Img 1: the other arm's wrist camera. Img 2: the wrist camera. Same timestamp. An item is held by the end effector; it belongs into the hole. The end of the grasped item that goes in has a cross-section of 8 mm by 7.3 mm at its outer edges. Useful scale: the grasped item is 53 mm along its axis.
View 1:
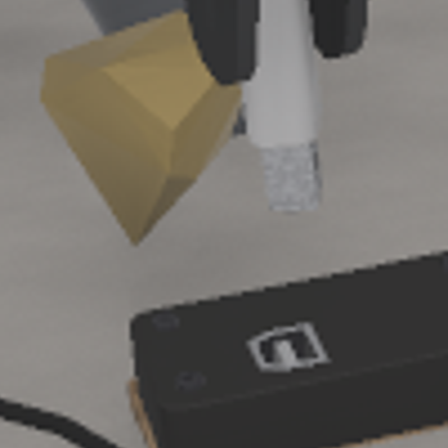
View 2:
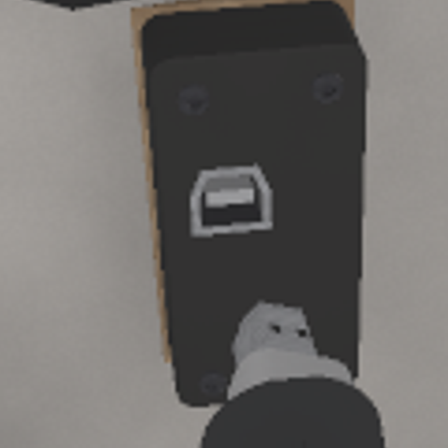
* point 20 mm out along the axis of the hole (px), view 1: (278, 235)
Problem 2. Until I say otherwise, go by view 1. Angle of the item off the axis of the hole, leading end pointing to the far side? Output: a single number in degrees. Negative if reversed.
0
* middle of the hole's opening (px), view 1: (286, 348)
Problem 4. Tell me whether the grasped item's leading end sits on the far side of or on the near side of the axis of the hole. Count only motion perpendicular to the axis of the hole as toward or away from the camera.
far side
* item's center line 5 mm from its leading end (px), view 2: (277, 351)
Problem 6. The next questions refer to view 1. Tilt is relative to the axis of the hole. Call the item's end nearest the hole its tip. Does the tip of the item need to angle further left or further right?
Further left
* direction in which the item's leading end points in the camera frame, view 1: [0.16, 0.88, 0.44]
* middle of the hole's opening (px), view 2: (231, 200)
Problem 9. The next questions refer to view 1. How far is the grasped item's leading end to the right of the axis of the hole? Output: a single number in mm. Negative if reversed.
+3
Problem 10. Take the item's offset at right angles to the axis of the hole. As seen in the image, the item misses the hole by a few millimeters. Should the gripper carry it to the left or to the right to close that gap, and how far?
To the left, 3 mm
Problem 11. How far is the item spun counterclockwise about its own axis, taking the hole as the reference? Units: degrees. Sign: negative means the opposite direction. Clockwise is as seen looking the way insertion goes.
-20
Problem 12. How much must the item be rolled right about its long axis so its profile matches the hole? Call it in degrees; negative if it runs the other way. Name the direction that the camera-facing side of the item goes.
+20
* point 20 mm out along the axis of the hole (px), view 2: (252, 286)
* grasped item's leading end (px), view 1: (295, 199)
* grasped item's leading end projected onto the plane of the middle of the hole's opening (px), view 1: (305, 338)
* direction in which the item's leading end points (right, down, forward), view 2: [-0.19, -0.63, 0.75]
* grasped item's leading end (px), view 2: (270, 328)
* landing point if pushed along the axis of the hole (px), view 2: (243, 220)
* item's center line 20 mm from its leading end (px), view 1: (279, 77)
